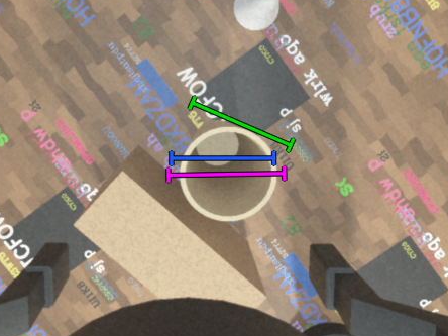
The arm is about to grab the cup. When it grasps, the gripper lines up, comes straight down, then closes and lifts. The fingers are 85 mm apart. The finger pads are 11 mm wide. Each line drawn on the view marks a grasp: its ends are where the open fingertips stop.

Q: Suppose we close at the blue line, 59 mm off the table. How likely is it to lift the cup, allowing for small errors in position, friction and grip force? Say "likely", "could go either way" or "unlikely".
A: likely
